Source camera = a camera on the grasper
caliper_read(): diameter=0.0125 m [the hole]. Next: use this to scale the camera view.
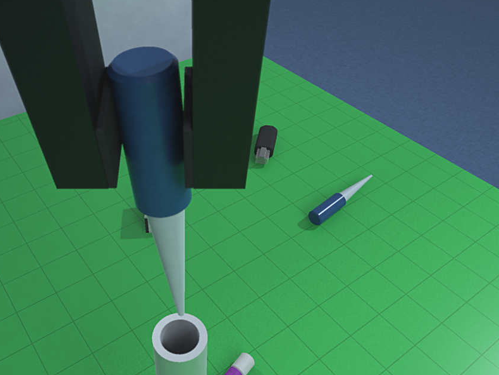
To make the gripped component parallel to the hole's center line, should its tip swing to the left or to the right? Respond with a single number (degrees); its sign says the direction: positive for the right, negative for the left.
-4
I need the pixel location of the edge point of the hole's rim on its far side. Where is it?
(179, 319)
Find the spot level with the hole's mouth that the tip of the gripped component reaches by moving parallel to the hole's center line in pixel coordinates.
(182, 334)
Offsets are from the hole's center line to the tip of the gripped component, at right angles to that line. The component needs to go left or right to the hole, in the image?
Left
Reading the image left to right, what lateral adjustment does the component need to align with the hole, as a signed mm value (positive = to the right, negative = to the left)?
-1 mm
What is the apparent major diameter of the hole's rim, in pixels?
40
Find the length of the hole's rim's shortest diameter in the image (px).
35
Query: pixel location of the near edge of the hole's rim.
(180, 354)
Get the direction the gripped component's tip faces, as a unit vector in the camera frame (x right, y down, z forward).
[0.07, 0.73, 0.68]
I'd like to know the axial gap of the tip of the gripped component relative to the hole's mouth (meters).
0.012
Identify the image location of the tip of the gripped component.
(181, 313)
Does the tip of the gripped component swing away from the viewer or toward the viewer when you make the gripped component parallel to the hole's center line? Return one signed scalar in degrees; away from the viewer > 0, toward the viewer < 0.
-1
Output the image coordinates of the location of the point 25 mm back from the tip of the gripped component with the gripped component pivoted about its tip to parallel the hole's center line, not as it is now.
(179, 258)
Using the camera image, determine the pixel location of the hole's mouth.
(179, 336)
